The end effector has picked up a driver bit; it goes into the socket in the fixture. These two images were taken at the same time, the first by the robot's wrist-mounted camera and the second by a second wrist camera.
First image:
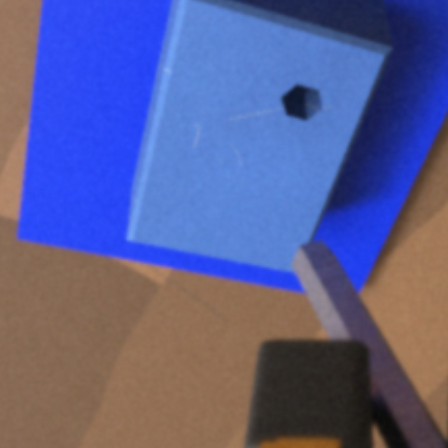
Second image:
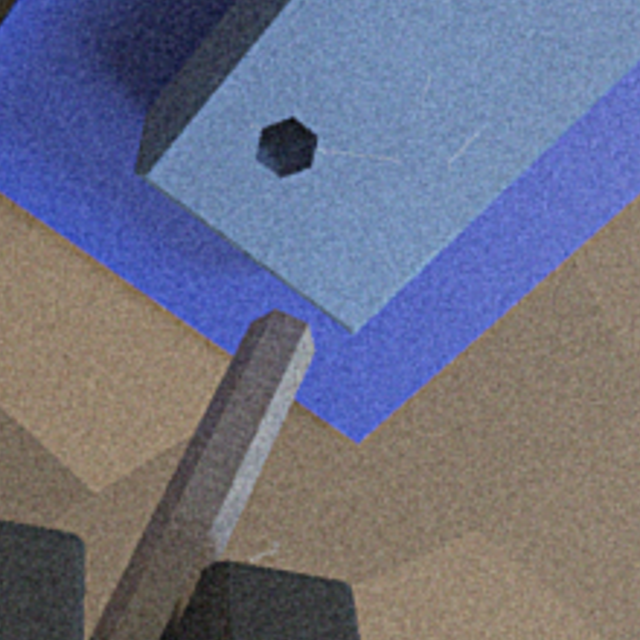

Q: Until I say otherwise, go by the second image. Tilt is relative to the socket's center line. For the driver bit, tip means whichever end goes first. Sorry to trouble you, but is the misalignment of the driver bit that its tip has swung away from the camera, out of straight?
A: No

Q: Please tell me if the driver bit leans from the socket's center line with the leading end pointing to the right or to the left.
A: Right

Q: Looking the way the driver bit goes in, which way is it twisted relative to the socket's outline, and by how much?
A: Counterclockwise, 21.6°

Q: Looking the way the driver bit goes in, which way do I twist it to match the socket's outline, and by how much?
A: Clockwise, 21.6°
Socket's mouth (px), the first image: (302, 102)
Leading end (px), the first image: (312, 258)
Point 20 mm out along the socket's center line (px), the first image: (308, 186)
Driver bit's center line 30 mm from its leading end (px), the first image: (385, 388)
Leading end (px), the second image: (284, 334)
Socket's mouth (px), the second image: (286, 147)
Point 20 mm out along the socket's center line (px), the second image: (284, 245)
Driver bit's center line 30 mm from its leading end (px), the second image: (157, 596)
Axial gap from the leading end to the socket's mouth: 35 mm
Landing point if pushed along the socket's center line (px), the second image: (287, 149)
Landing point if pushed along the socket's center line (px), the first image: (301, 102)

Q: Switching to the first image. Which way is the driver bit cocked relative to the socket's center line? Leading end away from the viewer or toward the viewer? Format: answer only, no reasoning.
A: Away

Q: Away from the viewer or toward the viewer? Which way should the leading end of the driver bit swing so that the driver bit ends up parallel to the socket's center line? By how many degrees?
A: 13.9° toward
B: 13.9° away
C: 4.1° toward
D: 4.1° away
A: A
